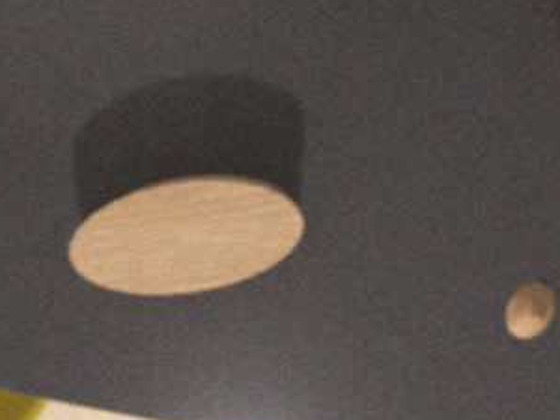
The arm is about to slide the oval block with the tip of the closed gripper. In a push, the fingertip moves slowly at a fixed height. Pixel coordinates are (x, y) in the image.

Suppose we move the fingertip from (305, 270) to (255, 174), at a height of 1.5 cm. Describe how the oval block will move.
It slides, and turns counterclockwise by about 35° (seen from above).
